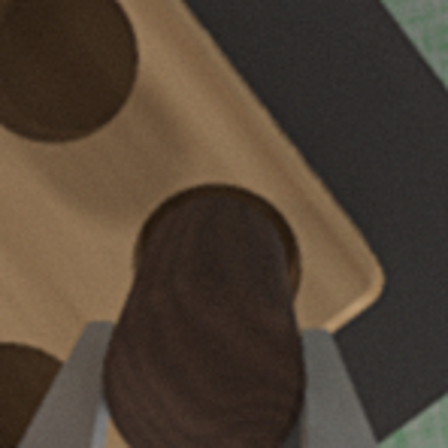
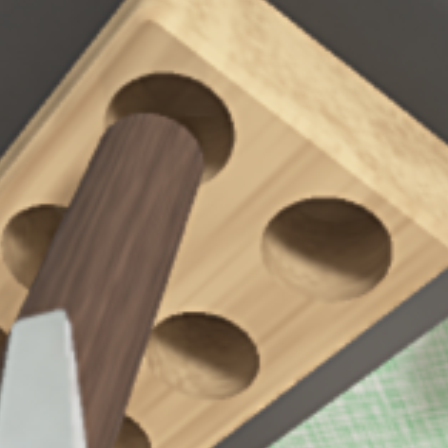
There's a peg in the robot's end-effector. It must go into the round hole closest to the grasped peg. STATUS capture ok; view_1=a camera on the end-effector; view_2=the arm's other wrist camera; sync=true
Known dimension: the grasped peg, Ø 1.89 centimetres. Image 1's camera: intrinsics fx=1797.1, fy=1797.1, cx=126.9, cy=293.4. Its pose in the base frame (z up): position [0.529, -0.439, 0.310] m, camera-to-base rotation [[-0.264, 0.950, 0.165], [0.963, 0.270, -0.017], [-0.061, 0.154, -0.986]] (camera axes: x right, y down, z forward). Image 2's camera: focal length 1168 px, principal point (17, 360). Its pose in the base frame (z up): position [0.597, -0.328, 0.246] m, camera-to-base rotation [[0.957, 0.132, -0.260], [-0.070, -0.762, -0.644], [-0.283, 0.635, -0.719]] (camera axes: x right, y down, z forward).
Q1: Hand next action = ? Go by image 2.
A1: It's lined up and straight, so push it straight in.
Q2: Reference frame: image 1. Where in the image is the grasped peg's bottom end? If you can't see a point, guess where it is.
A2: (214, 265)
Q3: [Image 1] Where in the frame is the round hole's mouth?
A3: (216, 268)
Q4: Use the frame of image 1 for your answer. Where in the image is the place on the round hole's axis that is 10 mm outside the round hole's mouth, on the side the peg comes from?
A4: (215, 278)
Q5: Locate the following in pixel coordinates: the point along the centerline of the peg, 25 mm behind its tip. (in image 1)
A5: (212, 294)
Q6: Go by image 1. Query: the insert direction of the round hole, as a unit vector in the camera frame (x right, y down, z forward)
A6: [0.06, -0.15, 0.99]
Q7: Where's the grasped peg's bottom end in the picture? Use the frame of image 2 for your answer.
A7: (150, 159)
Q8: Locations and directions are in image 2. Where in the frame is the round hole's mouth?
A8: (168, 133)
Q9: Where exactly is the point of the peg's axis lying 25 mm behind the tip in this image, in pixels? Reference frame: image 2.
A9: (118, 239)
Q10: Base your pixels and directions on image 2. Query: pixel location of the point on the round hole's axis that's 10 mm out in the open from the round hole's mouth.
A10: (157, 161)
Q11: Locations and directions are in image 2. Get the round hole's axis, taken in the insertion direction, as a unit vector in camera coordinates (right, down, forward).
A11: [0.28, -0.63, 0.72]
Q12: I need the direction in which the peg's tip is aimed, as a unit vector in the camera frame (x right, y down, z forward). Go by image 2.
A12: [0.28, -0.63, 0.72]
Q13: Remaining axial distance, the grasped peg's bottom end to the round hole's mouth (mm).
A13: 8.6 mm
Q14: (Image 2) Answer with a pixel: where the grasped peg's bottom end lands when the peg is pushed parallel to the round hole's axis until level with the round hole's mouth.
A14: (160, 134)
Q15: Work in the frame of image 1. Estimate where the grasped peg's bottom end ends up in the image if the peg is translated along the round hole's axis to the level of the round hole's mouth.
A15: (215, 257)
